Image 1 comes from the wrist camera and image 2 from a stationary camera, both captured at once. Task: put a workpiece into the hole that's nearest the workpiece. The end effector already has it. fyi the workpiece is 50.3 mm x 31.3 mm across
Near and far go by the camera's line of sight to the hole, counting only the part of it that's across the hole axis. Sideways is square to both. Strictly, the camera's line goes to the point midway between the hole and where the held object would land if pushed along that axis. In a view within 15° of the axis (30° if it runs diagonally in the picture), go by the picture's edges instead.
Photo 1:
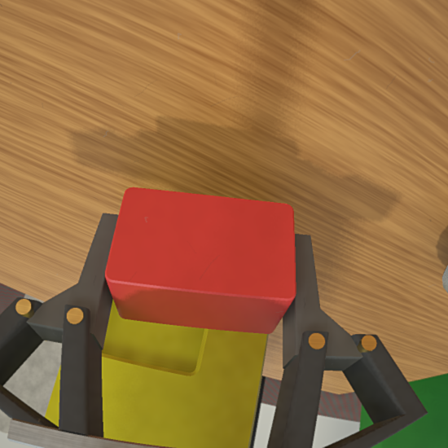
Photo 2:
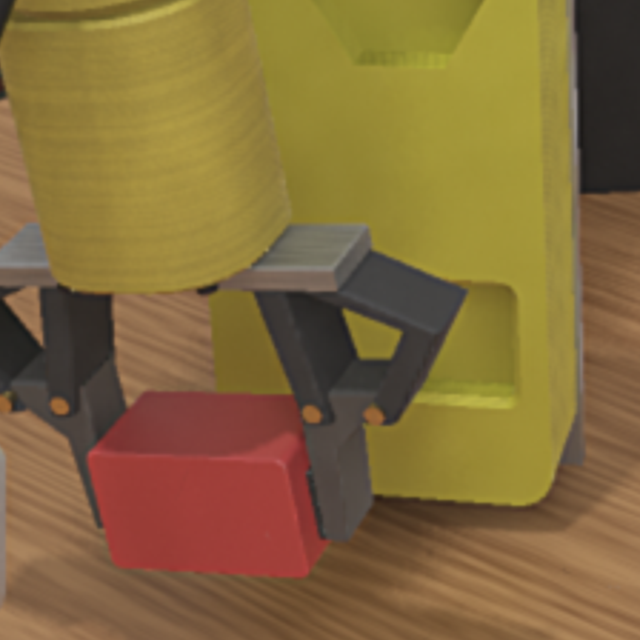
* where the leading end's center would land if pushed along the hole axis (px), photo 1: (210, 331)
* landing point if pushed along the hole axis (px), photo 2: (304, 346)
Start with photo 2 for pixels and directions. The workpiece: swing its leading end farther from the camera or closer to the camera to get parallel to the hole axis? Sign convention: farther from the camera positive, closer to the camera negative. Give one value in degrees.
5
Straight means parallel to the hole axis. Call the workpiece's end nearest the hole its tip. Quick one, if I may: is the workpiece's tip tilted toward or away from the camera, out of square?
Toward
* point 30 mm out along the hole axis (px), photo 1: (131, 302)
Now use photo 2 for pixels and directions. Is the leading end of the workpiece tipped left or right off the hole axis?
right
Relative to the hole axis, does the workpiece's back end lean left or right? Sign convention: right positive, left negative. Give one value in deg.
-5
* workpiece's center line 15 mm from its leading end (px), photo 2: (220, 483)
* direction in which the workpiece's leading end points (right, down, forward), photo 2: [0.31, -0.39, 0.87]
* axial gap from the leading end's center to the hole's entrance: 51 mm
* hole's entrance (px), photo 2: (412, 340)
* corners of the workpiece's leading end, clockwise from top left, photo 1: (134, 236), (274, 251), (273, 333), (118, 317)
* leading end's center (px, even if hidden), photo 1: (200, 283)
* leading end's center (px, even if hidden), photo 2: (246, 449)
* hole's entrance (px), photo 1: (146, 327)
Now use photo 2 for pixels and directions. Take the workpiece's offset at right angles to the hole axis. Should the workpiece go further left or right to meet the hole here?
right
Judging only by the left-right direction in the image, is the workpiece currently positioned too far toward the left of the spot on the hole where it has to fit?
Yes
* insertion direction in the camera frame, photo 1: [0.03, 0.57, 0.82]
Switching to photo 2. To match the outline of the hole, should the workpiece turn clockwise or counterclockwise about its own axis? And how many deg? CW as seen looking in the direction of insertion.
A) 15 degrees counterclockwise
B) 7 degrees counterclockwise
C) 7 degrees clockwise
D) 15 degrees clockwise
C
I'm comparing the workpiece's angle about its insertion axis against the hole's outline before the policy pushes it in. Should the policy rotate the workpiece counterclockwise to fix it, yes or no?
No.
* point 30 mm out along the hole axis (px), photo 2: (384, 399)
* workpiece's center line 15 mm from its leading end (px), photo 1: (202, 262)
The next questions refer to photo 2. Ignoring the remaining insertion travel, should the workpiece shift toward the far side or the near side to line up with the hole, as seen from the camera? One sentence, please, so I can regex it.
It should shift toward the near side.
